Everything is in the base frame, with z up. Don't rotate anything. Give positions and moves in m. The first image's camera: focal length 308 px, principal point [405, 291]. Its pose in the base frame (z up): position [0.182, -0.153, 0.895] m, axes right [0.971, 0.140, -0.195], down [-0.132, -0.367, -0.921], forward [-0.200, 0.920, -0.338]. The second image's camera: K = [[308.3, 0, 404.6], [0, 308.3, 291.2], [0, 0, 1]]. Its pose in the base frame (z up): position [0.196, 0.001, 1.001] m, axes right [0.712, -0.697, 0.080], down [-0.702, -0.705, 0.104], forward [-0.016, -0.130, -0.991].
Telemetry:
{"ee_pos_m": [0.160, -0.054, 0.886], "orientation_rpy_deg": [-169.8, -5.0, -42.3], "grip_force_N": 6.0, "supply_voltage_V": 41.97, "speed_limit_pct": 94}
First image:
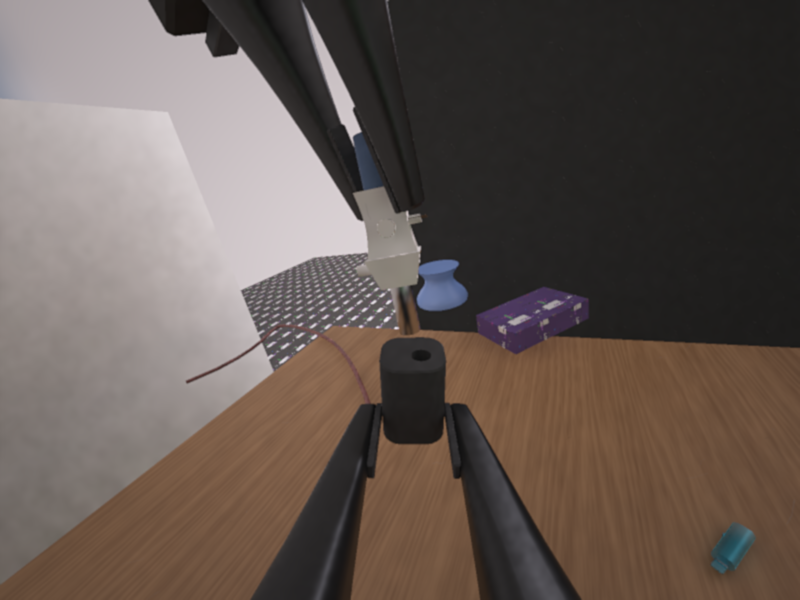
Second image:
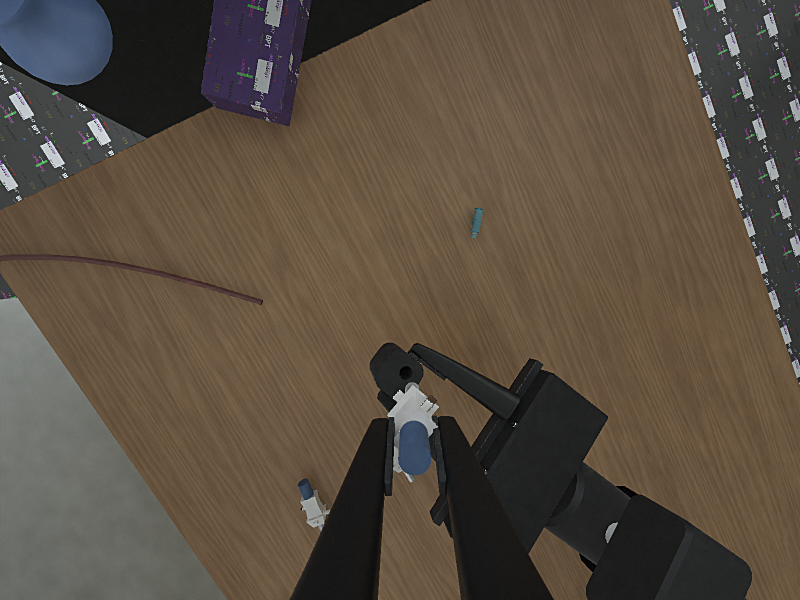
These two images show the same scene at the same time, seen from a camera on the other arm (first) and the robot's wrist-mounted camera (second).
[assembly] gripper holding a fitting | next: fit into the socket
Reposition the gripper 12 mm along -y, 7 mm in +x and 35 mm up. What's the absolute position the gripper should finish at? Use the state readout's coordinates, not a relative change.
[0.167, -0.066, 0.921]
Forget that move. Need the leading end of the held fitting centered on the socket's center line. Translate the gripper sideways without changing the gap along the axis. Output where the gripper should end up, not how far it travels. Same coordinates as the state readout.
[0.163, -0.050, 0.885]
